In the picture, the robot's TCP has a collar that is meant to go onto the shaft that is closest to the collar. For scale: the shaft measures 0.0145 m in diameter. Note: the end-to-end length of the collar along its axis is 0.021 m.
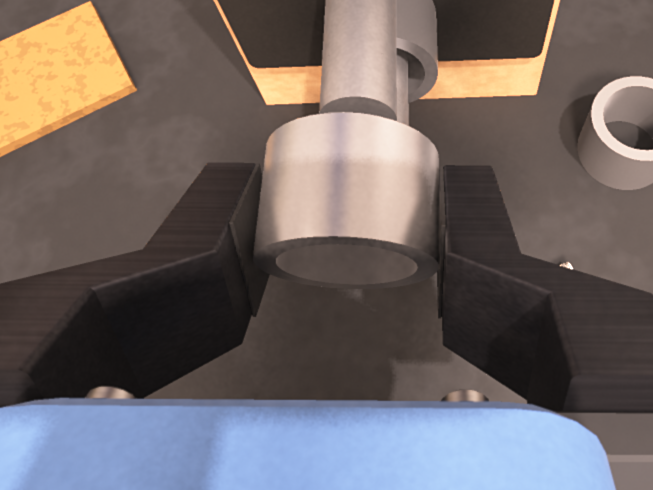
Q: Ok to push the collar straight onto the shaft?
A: Yes. It's lined up and straight, so push it straight on.
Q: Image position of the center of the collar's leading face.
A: (354,157)
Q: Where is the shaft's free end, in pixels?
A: (358,119)
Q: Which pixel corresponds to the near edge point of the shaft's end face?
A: (358,96)
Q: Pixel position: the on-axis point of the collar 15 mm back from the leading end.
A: (349,233)
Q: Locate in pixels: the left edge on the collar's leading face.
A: (267,151)
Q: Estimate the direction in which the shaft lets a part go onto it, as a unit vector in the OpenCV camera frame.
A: [-0.02, -0.93, 0.37]
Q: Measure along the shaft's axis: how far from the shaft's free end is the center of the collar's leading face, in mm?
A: 7.2 mm
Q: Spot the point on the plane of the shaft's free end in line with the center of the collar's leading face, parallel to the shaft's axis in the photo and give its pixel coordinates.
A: (355,123)
